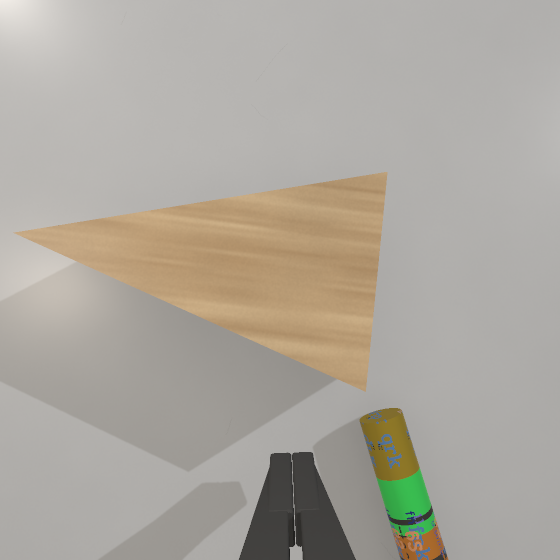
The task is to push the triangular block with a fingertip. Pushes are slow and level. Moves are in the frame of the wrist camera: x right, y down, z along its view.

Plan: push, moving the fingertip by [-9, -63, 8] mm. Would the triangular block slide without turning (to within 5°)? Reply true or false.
false
